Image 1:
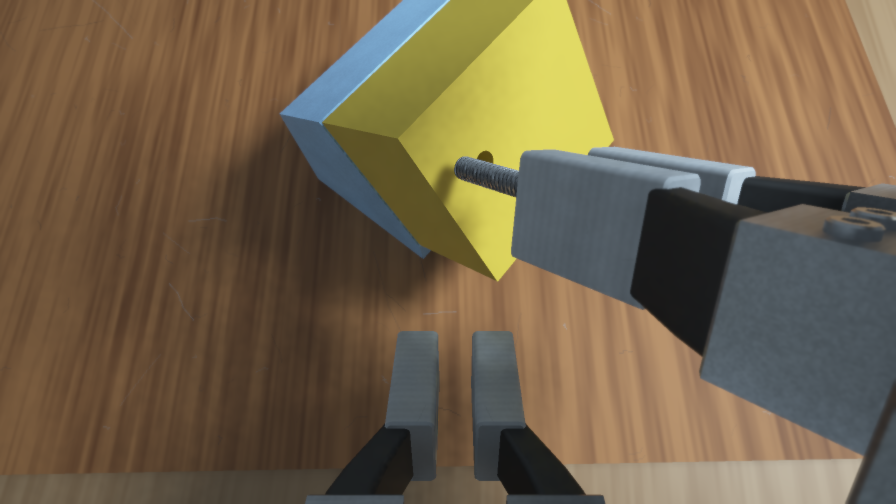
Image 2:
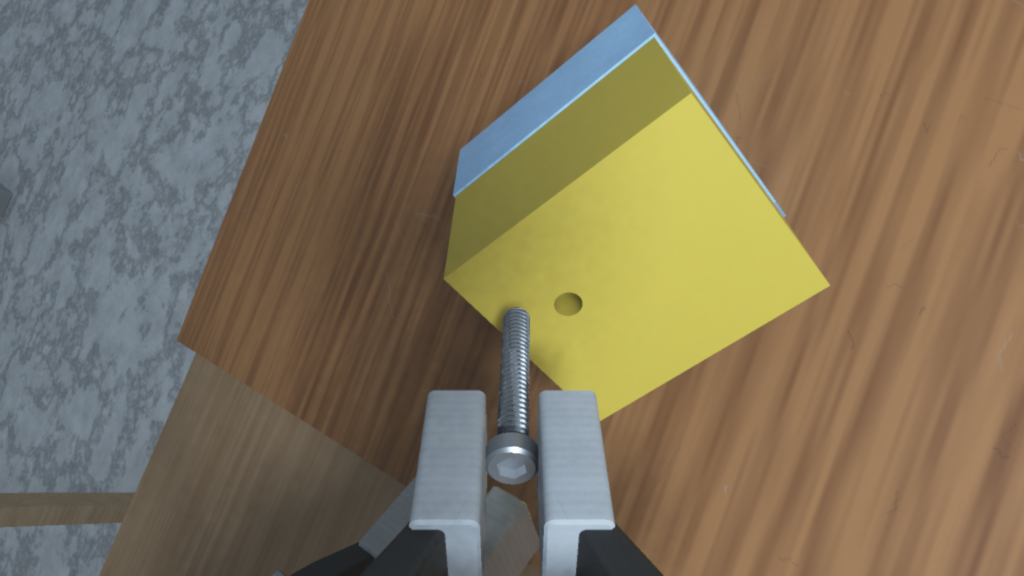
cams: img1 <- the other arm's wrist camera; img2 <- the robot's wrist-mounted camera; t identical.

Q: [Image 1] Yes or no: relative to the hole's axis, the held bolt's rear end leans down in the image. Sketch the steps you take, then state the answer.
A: Tip at (462, 167)
10 mm back along its center line: (488, 175)
If it were straight, that would be at (489, 174)
The difference has a component of 1.3 px down in the image
At about 4.34 px/mm, that's 1.3 / 4.34 = 0.3 mm
Its rear end leans asin(0.3 / 10) = 2° that way, so its tip points up in the image
Answer: Yes
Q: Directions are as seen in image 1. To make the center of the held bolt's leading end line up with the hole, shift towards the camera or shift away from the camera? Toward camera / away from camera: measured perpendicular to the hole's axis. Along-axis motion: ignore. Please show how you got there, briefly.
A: Image 1: tip at (462, 167), hole at (484, 162)
Image 2: tip at (516, 317), hole at (568, 304)
Let g be the gap along the axis, d the offset away from image 1's camera, and s the offset downward in image 1
s ≈ 2.5 mm
In image 1 it looks -5.0 mm out along the axis: 0.68 g + 0.73 d - 0.01 s = -5.0
In image 2 it looks -11.6 mm across the axis (right is positive): 0.94 d - 0.35 s = -11.6
Solving: g = 4.9 mm, d = -11.4 mm
Answer: Away
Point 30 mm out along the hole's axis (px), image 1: (572, 182)
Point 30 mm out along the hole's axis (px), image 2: (578, 394)
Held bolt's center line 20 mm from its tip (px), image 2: (514, 378)
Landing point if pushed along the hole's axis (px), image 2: (516, 304)
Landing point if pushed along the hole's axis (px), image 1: (450, 164)
